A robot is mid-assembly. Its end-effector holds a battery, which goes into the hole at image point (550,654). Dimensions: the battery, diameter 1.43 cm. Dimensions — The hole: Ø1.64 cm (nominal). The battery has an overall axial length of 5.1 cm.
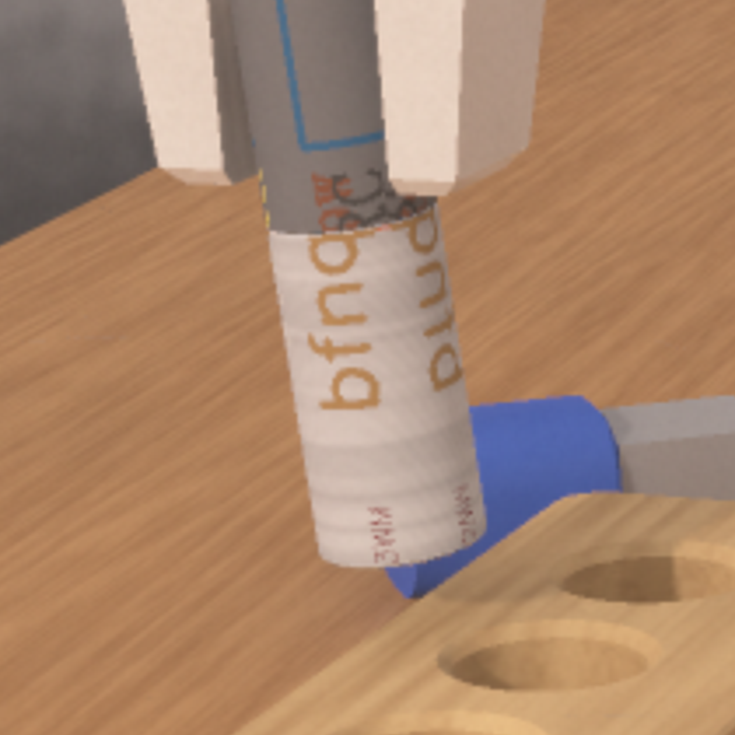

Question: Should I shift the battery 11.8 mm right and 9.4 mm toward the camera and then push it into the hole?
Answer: No. Swing the battery's tail end 6 deg right, pivoting on its tip. Then make that move, and slide it straight in.
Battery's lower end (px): (404, 542)
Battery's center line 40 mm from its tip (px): (331, 82)
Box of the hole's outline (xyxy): [451, 624, 648, 686]
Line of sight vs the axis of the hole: 72 deg
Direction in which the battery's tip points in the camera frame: [0.13, 0.97, 0.22]
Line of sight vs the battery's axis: 73 deg
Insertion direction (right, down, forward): [0.02, 0.98, 0.21]
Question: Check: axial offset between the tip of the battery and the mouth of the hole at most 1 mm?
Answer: No
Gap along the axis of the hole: 7.4 mm
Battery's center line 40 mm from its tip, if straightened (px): (383, 77)
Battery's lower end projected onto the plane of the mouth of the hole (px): (407, 626)
